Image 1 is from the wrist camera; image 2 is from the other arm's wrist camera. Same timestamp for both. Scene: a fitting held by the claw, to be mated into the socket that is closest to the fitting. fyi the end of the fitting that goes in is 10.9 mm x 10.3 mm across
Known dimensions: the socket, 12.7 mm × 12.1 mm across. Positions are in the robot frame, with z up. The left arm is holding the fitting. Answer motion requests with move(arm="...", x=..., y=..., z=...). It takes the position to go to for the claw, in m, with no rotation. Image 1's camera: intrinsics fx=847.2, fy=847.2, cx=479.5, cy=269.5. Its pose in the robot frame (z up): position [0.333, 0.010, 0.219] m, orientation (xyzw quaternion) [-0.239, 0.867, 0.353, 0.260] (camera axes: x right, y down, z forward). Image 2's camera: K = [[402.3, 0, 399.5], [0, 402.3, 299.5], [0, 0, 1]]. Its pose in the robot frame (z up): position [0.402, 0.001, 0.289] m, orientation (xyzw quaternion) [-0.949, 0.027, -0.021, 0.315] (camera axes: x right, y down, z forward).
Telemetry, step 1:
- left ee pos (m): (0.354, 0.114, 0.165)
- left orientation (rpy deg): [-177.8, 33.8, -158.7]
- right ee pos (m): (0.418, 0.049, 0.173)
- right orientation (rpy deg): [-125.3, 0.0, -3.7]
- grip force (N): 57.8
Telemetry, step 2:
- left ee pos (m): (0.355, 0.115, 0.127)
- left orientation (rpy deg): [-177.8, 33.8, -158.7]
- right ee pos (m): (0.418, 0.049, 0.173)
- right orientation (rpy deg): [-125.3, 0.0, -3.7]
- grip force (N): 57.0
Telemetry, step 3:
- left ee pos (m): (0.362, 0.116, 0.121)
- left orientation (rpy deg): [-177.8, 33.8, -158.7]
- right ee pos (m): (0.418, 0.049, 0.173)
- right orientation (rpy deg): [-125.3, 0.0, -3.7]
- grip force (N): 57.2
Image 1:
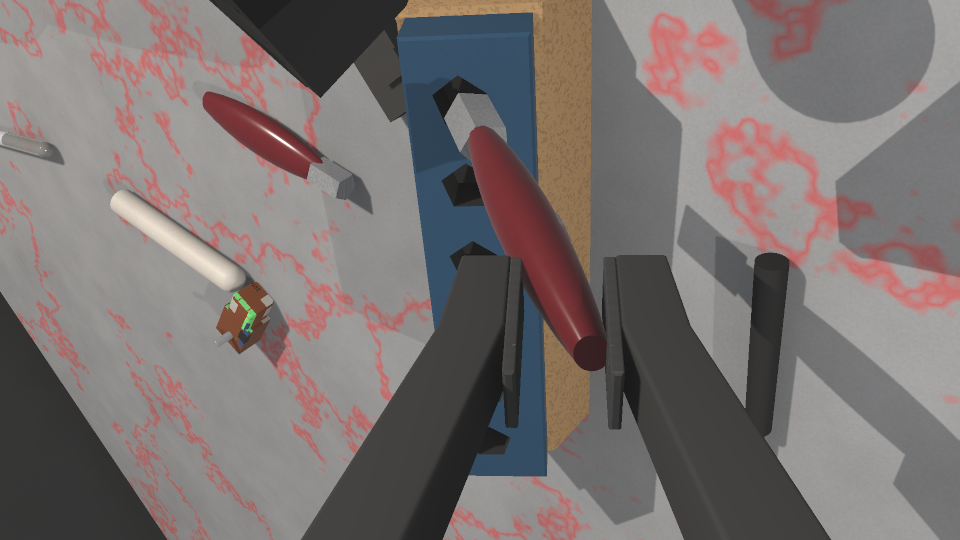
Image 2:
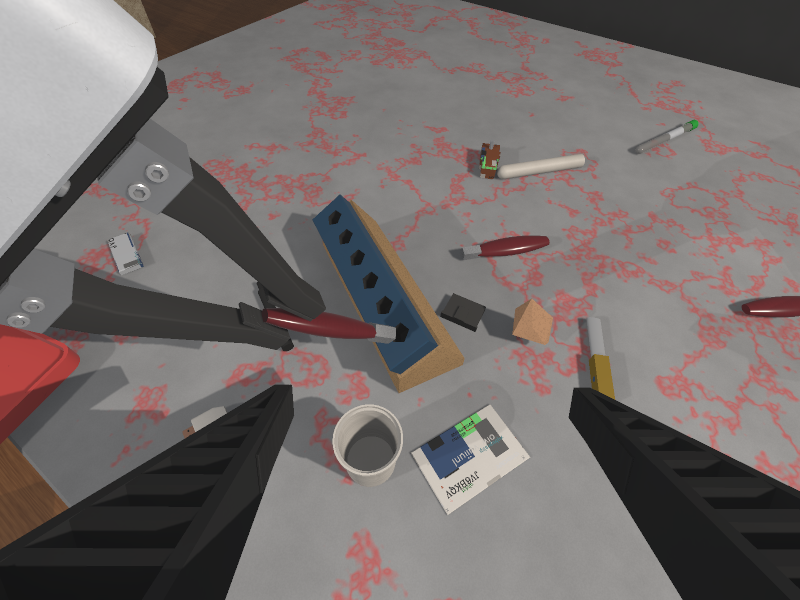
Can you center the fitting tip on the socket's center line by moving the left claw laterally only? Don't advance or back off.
move(arm="left", x=0.364, y=0.118, z=0.122)
